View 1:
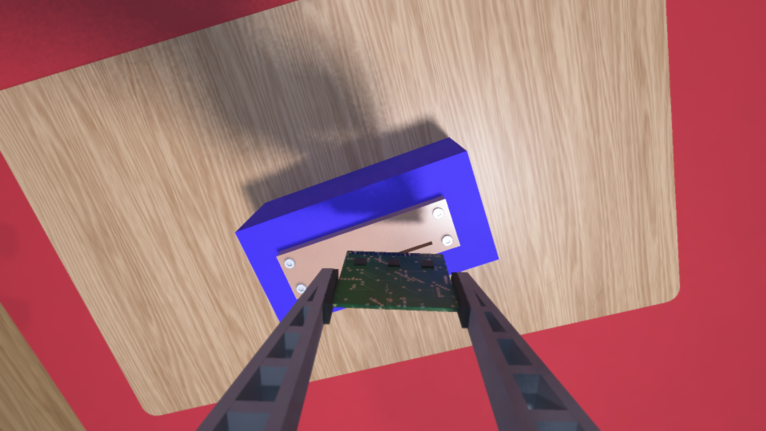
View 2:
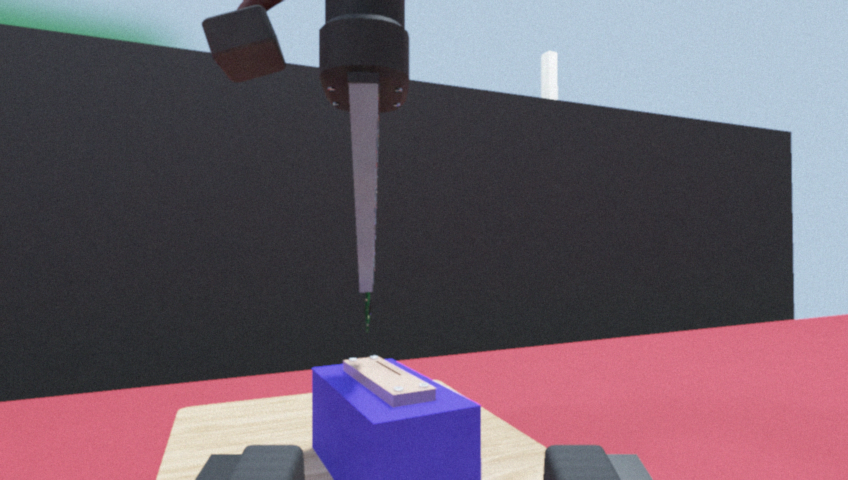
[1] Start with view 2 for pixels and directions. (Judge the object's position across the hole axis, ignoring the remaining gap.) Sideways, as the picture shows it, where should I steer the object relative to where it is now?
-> Further right
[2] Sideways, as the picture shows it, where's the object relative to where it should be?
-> Too far left
